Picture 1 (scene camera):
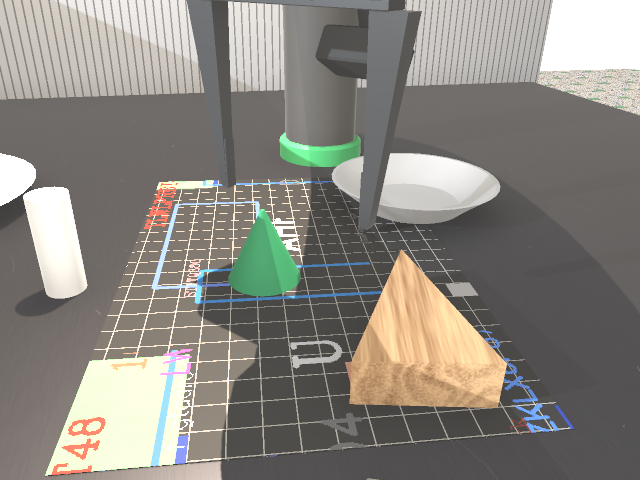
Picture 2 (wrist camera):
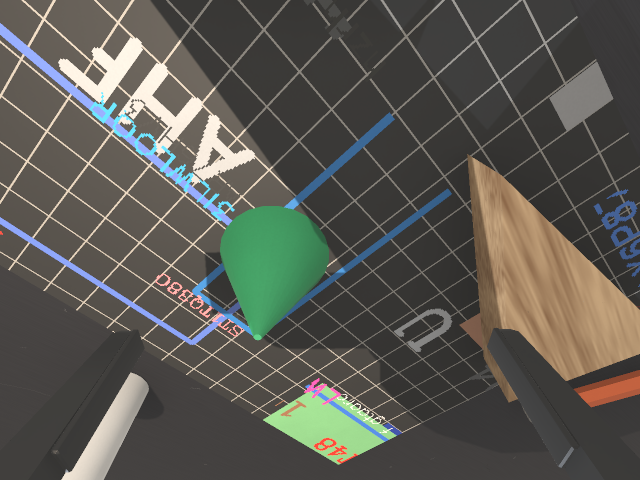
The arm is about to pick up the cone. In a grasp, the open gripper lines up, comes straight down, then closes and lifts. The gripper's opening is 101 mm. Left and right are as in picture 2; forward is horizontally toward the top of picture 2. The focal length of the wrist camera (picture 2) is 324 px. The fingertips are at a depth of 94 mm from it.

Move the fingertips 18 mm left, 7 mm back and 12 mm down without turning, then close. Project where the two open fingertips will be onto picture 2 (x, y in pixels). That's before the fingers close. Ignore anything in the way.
[111, 327] and [414, 326]

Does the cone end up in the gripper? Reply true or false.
true

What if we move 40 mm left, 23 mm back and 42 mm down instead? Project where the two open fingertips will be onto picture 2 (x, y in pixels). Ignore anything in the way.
[110, 304] and [340, 303]

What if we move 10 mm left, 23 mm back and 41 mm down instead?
[178, 306] and [410, 305]

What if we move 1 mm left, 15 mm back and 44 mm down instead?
[196, 287] and [430, 286]
